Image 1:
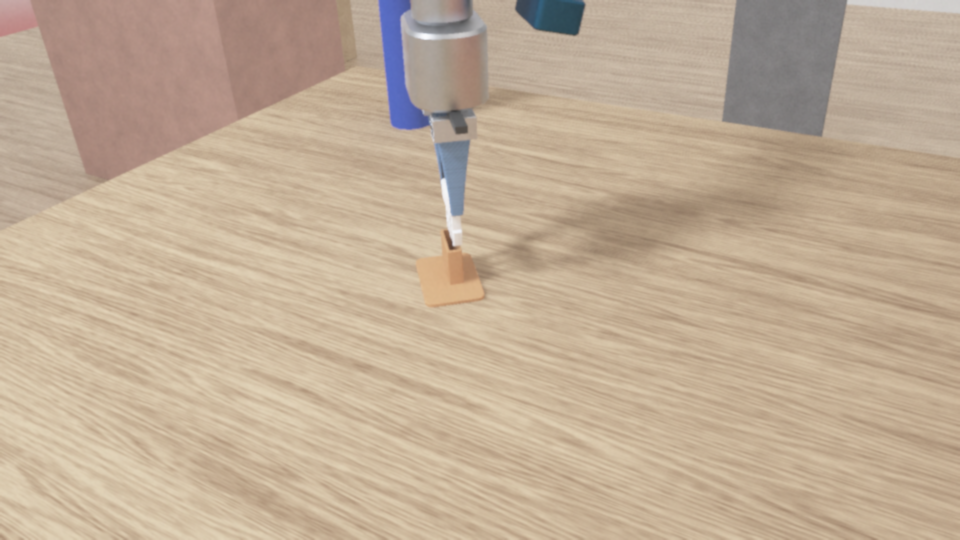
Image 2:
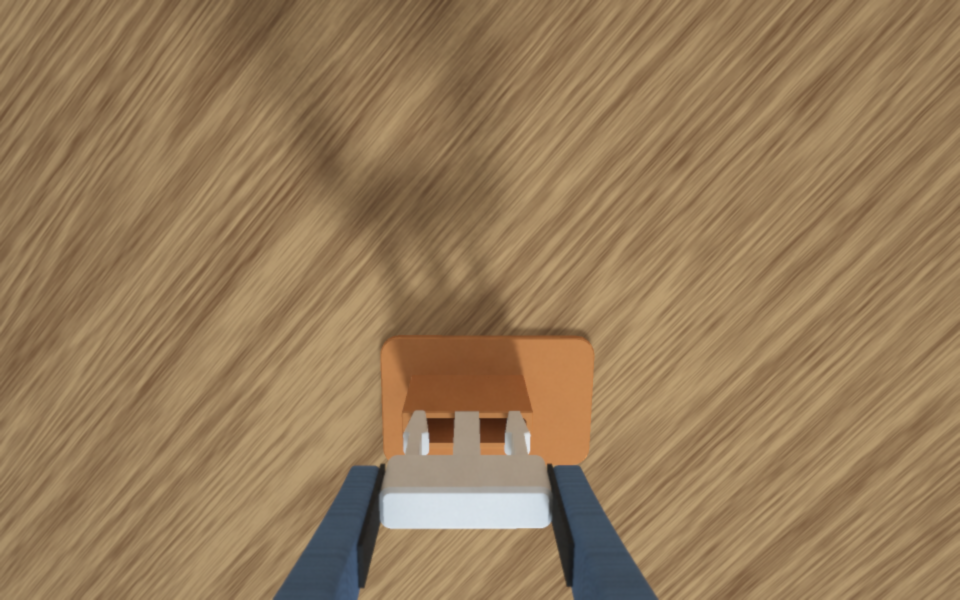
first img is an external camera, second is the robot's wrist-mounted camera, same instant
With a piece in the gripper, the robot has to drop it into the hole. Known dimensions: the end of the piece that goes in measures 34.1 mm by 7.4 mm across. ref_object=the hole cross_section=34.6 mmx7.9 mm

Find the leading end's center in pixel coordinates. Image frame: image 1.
(455, 236)
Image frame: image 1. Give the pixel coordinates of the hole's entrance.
(450, 239)
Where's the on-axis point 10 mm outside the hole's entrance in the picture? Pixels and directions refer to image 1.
(450, 228)
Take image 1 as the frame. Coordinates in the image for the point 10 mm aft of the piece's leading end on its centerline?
(454, 225)
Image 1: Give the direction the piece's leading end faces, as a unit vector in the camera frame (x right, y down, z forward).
[0.06, 0.85, 0.52]
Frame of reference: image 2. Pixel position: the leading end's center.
(467, 422)
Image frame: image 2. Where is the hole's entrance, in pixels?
(467, 430)
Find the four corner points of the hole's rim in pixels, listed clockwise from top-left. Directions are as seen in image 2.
(408, 417), (526, 418), (525, 442), (408, 442)
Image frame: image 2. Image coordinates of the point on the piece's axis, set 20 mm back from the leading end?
(466, 457)
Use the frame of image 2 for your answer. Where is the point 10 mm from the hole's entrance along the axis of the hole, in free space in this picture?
(467, 446)
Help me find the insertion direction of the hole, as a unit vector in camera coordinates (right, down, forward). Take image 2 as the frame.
[-0.02, -0.23, 0.97]
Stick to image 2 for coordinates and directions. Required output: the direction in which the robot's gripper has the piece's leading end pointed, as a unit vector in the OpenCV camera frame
[-0.02, -0.25, 0.97]
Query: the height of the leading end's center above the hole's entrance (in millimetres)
2.5
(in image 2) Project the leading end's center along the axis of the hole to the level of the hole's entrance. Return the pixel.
(467, 418)
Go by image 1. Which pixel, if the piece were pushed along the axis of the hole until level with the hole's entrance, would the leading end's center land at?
(455, 239)
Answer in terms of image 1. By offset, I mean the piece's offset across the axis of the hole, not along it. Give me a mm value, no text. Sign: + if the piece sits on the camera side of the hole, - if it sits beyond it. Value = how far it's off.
-0.6
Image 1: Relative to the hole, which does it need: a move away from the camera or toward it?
toward
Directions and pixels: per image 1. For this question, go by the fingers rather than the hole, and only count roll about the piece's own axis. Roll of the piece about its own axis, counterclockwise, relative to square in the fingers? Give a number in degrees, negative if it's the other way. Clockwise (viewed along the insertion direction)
0
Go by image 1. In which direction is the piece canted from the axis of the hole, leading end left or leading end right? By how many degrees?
1° right
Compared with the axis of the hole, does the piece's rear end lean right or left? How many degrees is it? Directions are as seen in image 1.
1° left
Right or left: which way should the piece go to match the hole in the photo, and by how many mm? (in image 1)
Left, 3.6 mm
